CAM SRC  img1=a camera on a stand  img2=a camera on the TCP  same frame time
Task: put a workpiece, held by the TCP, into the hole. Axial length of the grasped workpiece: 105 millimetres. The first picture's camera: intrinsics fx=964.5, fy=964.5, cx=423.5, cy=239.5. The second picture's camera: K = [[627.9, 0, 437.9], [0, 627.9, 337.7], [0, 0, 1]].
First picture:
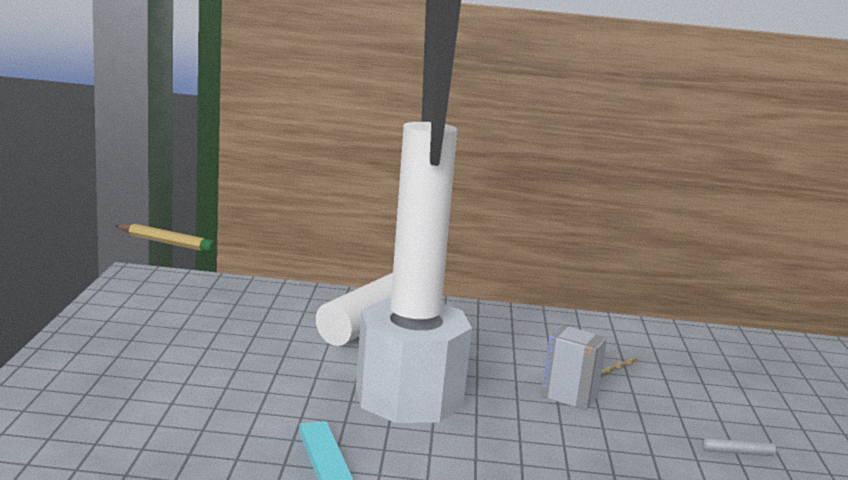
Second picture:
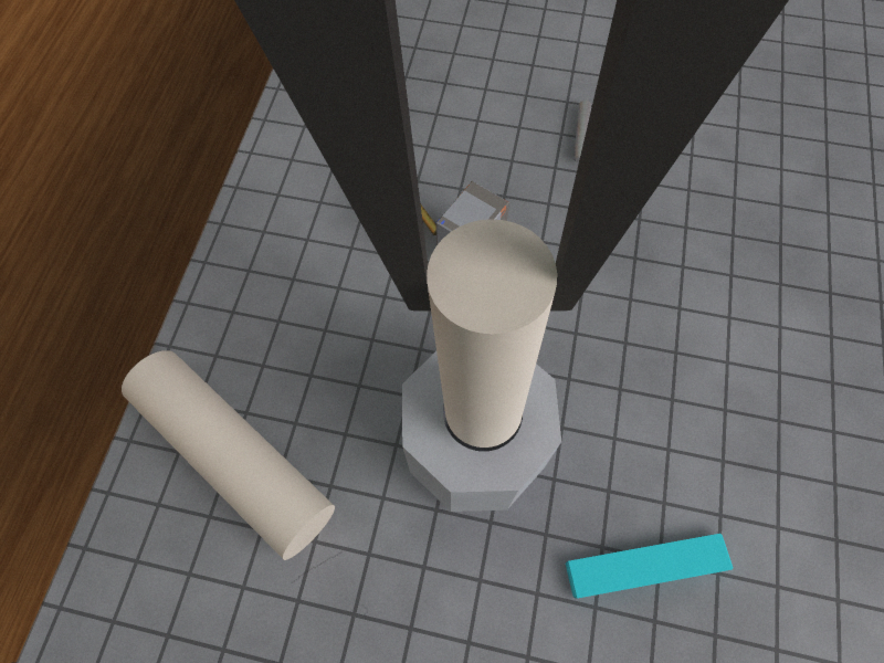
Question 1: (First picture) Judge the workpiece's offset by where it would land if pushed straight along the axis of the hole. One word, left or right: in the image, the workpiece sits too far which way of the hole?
left
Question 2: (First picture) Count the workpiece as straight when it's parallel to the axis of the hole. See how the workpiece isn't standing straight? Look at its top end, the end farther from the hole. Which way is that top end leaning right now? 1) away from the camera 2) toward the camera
1
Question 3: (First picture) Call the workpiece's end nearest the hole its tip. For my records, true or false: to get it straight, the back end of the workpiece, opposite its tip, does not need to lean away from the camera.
True
